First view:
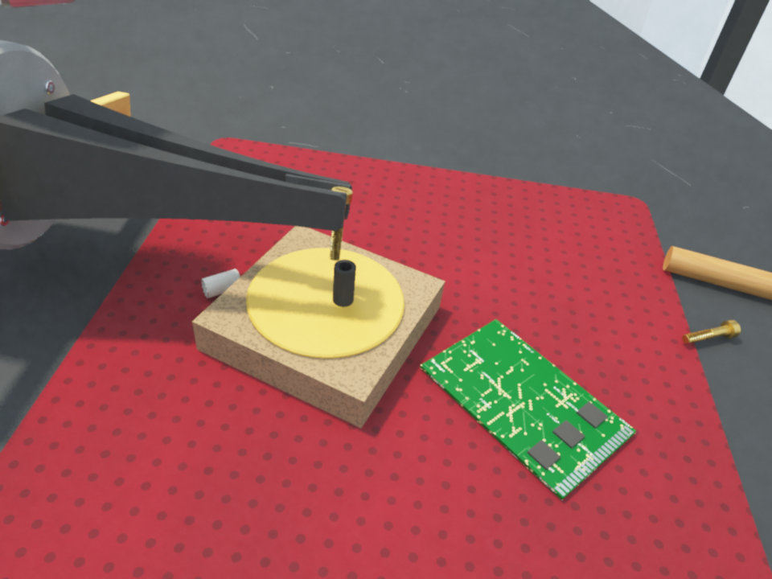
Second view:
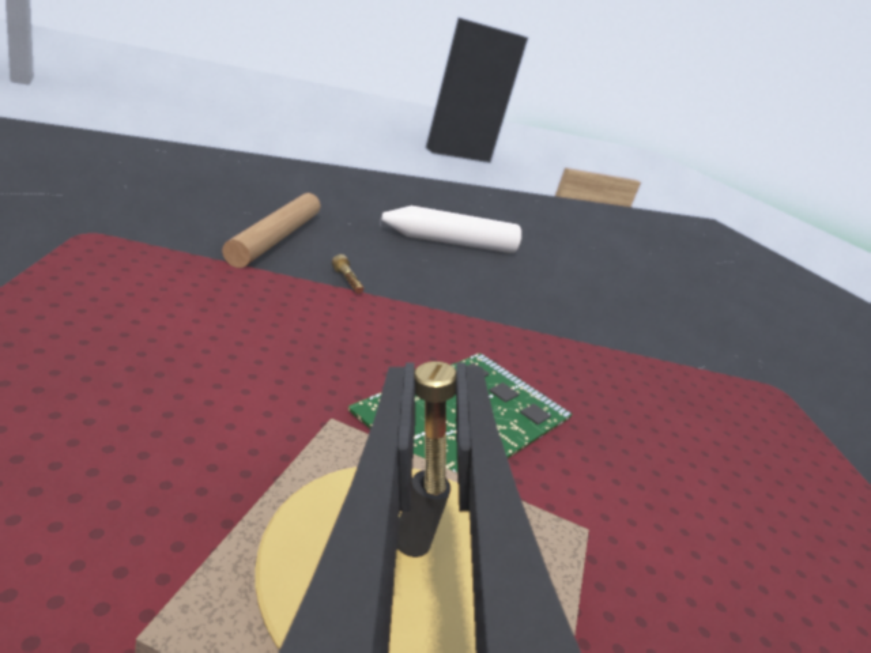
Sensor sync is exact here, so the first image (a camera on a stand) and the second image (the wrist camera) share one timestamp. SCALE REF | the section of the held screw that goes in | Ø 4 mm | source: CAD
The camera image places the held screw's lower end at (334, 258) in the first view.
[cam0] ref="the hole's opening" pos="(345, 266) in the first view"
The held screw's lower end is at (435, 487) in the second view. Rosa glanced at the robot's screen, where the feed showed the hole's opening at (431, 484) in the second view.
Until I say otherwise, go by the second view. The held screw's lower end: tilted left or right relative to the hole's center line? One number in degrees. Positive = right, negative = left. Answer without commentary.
15

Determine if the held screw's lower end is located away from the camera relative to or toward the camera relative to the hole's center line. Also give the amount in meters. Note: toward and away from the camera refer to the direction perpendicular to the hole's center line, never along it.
Toward, 0.0040 m

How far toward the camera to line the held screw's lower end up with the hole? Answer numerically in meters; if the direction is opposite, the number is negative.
-0.0040

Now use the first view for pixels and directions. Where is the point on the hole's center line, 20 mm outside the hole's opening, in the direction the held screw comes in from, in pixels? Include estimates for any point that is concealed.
(347, 222)

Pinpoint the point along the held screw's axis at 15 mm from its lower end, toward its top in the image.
(338, 220)

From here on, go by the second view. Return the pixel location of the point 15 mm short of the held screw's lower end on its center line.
(435, 424)

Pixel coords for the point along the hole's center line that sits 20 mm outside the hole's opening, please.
(458, 405)

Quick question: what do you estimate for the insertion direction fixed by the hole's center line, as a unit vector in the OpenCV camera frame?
[-0.25, 0.85, 0.46]

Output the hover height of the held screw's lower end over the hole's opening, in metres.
0.0030 m

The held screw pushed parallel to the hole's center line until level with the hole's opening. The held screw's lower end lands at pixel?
(431, 498)

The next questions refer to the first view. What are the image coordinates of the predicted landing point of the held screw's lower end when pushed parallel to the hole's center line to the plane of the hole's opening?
(334, 264)

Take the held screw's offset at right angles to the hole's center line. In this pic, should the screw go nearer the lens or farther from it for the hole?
Nearer

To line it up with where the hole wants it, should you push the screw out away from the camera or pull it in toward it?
Pull in

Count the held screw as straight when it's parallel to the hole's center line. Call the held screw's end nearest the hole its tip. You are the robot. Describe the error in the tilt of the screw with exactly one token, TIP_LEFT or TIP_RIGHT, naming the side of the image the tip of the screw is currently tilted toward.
TIP_LEFT

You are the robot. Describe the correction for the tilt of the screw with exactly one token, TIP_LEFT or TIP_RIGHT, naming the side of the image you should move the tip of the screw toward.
TIP_RIGHT
